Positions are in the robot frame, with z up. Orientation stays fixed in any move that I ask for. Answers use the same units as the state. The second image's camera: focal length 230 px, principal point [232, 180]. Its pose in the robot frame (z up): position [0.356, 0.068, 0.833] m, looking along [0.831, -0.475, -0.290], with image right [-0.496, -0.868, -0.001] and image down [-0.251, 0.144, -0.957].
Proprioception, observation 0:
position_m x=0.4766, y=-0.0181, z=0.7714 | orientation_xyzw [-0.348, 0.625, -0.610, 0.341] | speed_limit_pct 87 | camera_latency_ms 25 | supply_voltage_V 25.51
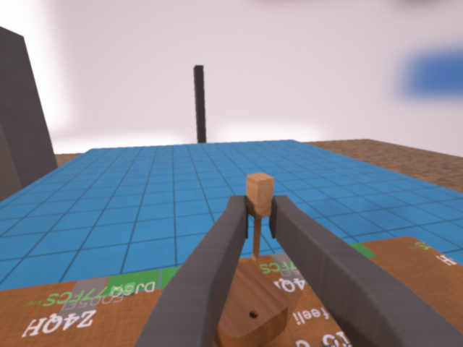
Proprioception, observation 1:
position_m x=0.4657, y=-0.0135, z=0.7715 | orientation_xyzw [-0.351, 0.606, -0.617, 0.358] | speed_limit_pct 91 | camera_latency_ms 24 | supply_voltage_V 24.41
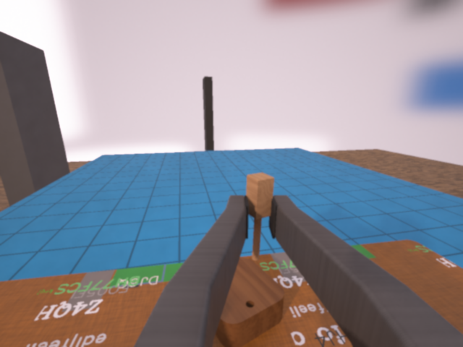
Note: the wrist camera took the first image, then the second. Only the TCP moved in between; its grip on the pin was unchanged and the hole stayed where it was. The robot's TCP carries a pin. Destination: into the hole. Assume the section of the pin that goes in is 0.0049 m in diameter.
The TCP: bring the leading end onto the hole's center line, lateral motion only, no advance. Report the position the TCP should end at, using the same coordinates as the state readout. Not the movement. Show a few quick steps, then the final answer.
Now at x=0.4657, y=-0.0135, z=0.7715
Move by x=0.0032, y=0.0013, z=0.0000
x: 0.4657 + 0.0032 = 0.4689
y: -0.0135 + 0.0013 = -0.0122
z: 0.7715 + 0.0000 = 0.7715
So: x=0.4689, y=-0.0122, z=0.7715
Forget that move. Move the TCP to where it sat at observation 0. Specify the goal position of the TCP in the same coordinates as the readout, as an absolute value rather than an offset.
x=0.4766, y=-0.0181, z=0.7714
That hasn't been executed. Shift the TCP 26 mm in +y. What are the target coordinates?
x=0.4657, y=0.0125, z=0.7715
